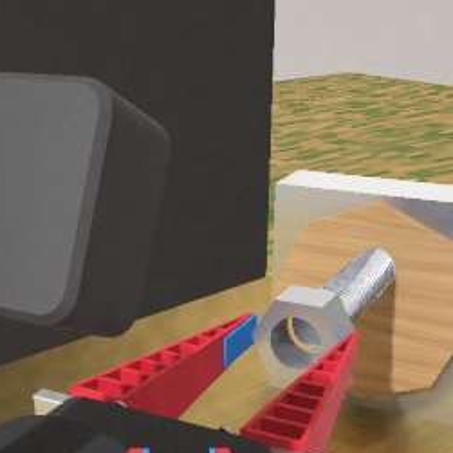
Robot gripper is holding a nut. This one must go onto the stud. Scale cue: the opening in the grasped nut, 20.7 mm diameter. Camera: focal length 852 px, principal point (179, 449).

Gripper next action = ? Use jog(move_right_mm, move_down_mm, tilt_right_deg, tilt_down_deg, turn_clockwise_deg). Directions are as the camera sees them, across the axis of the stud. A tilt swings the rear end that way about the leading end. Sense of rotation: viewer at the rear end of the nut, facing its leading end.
jog(0.0, 0.3, 0, 0, 0)
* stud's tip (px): (314, 327)
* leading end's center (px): (312, 327)
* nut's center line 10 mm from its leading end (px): (302, 337)
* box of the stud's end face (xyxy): [292, 304, 336, 348]
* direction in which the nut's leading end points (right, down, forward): [0.49, -0.46, 0.75]
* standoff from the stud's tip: 2 mm
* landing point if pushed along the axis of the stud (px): (314, 326)
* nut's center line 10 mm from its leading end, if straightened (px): (302, 337)
